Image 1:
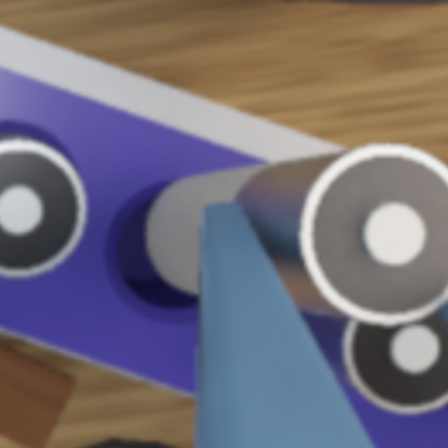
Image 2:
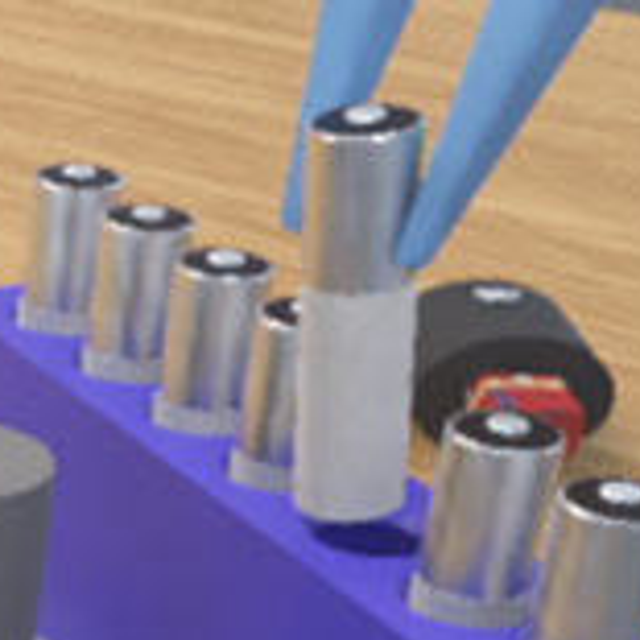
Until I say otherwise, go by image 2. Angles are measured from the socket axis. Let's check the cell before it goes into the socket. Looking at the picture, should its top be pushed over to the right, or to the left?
Right
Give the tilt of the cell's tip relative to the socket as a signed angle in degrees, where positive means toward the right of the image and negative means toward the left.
+8°
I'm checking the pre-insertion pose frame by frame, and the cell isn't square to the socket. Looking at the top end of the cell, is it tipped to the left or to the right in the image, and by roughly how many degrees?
To the left, about 8°
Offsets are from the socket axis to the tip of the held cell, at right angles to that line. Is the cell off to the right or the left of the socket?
It's off to the left.
